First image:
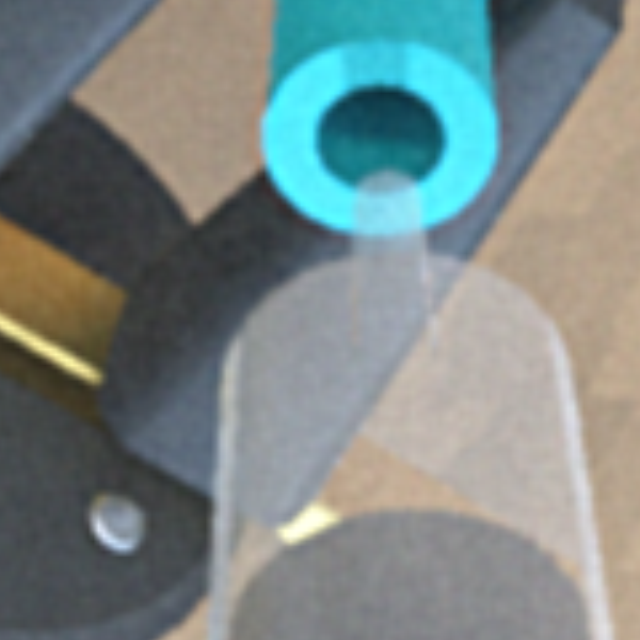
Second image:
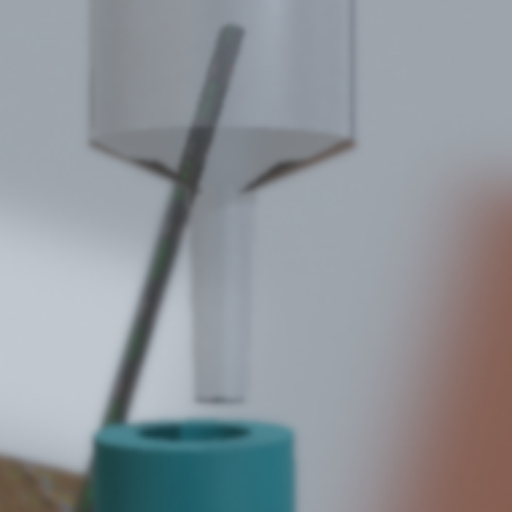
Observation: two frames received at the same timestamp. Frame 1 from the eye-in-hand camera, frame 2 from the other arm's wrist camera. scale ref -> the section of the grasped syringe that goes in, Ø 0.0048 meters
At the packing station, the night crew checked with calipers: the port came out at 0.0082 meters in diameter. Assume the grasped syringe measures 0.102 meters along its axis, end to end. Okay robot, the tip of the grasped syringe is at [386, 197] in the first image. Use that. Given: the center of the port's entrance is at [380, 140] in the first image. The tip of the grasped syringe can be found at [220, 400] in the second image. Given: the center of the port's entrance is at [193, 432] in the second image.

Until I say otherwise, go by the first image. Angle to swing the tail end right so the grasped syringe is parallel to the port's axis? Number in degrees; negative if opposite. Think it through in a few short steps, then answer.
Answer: Leading end at [386, 197]
30 mm back along its center line: [404, 563]
If it were straight, that would be at [389, 564]
The difference has a component of 15.4 px right
At about 20.7 px/mm, that's 15.4 / 20.7 = 0.7 mm
Its tail end leans asin(0.7 / 30) = 1° that way, so its leading end points left
Final answer: -1

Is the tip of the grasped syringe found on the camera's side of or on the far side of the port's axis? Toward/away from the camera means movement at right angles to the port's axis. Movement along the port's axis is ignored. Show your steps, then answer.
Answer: The first image: leading end at [386, 197], port at [380, 140]
The second image: leading end at [220, 400], port at [193, 432]
Let g be the gap along the axis, d the offset away from the first image's camera, and s the offset to the right in the first image
s ≈ 0.4 mm
In the first image it looks 3.5 mm out along the axis: 0.57 g + 0.82 d = 3.5
In the second image it looks 2.1 mm out along the axis: 0.99 g - 0.12 d + 0.09 s = 2.1
Solving: g = 2.4 mm, d = 2.6 mm
Final answer: Far side
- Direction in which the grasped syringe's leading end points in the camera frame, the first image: [-0.03, -0.49, 0.87]
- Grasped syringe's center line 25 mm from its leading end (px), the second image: [222, 40]
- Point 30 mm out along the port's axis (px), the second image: [188, 8]
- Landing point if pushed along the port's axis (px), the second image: [221, 435]
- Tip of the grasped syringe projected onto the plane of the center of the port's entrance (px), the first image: [386, 174]
